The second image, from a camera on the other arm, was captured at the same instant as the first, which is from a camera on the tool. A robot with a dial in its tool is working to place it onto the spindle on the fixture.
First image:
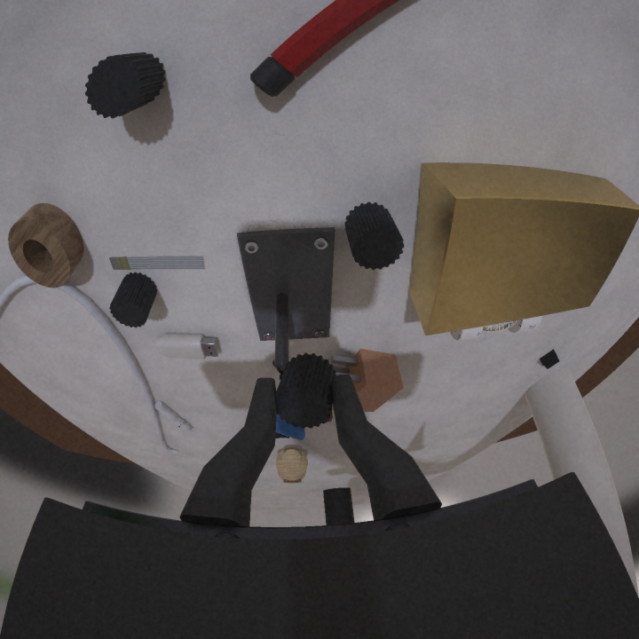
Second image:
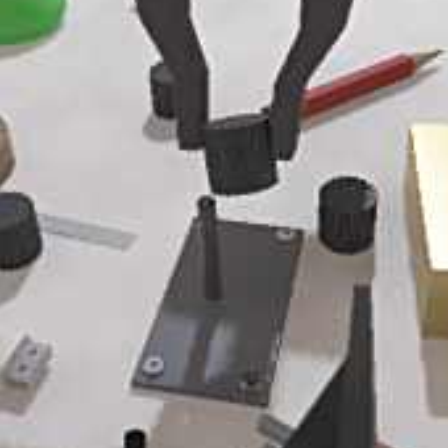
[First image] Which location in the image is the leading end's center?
[310, 374]
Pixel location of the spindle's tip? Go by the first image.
[281, 368]
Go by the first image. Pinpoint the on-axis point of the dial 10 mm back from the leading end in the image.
[306, 391]
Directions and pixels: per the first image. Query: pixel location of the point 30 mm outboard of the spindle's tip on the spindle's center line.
[283, 442]
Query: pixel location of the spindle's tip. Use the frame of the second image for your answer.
[205, 199]
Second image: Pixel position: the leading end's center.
[244, 186]
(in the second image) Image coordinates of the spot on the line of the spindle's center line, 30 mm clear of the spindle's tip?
[198, 111]
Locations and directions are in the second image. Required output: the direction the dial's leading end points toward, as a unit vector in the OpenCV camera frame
[0.15, 0.97, 0.18]
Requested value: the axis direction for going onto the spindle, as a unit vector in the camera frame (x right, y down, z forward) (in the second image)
[0.03, 0.82, 0.58]
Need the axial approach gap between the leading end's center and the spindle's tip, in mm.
4.7
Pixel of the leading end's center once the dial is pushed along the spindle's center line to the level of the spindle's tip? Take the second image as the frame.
[245, 199]
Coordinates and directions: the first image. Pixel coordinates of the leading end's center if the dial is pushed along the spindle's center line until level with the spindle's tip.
[309, 363]
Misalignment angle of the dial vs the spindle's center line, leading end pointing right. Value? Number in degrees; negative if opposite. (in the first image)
13
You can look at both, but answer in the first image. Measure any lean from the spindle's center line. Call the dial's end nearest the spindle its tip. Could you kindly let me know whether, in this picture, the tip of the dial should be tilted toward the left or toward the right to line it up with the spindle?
The tip should be tilted toward the left.
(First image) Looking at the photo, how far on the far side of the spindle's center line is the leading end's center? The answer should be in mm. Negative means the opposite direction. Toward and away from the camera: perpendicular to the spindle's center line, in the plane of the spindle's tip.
-2.4
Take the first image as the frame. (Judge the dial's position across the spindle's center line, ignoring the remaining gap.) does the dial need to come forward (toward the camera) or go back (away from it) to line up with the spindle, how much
back, 2.4 mm
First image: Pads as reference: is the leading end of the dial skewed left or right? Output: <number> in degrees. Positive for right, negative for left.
12
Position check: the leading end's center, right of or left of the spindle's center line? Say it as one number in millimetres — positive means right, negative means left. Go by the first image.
10.8
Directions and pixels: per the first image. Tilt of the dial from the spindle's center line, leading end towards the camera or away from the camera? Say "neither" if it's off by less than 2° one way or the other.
Away
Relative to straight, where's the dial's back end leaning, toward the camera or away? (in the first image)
It's leaning toward the camera.
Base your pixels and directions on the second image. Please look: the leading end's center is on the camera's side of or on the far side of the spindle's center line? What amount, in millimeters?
1.0 mm to the camera's side
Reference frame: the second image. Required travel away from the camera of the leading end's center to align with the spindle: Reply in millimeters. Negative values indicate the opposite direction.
1.0
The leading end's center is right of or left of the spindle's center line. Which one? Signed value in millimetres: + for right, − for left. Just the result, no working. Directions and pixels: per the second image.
11.0
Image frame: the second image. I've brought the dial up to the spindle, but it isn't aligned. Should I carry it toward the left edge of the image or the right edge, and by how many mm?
The left edge, 11.0 mm
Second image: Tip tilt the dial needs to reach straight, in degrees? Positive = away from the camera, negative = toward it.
+25°
